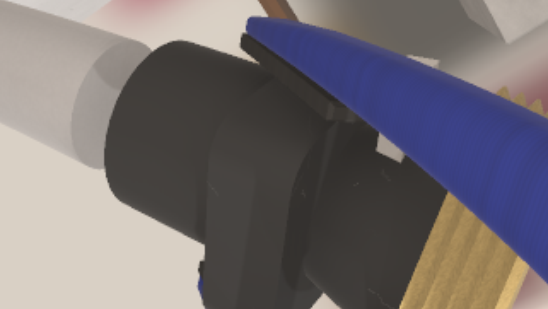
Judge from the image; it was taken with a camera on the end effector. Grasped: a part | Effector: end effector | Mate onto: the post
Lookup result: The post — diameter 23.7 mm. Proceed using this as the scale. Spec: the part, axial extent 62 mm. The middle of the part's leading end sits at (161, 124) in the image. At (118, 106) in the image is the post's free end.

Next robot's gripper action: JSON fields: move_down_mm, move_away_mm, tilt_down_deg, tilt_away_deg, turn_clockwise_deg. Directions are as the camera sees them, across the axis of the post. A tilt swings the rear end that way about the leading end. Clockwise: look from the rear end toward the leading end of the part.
{"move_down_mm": -0.1, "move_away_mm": -0.1, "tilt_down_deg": 0, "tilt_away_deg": 0, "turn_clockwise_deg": 0}

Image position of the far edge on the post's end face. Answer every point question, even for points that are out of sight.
(153, 120)

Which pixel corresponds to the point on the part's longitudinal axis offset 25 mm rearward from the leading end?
(290, 179)

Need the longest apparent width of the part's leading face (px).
174

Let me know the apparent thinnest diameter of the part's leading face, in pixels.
94

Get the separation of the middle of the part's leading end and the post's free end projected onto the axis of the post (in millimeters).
9.6

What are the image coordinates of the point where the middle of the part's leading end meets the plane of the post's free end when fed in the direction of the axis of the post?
(118, 106)

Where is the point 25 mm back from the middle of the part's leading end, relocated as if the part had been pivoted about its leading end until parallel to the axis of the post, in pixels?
(290, 180)
